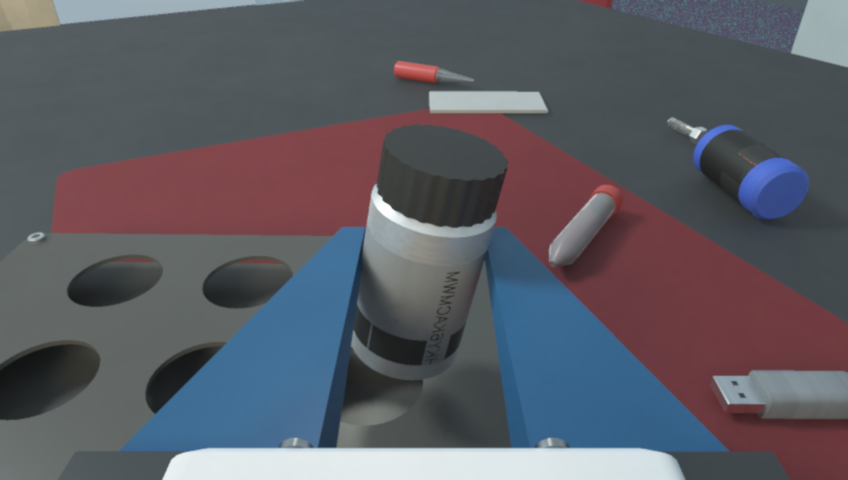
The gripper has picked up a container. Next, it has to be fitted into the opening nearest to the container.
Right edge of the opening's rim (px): (422, 377)
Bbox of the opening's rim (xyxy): [313, 344, 422, 425]
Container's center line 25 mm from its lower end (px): (418, 275)
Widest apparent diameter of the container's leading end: 94 px
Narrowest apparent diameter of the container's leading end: 64 px
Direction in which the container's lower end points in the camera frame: [-0.18, 0.83, 0.53]
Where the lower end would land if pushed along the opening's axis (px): (404, 386)
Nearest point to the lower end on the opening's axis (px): (365, 340)
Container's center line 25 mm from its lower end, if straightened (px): (401, 274)
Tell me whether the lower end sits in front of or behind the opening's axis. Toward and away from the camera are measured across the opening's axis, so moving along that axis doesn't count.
In front
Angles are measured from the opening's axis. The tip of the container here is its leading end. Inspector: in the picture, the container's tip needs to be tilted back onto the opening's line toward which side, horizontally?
Right
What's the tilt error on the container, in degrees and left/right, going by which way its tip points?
10.5° left
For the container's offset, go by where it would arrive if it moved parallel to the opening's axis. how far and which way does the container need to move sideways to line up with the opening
10.7 mm left
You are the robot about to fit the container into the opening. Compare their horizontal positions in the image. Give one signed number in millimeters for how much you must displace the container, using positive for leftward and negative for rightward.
+10.7 mm
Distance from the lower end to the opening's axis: 11.1 mm
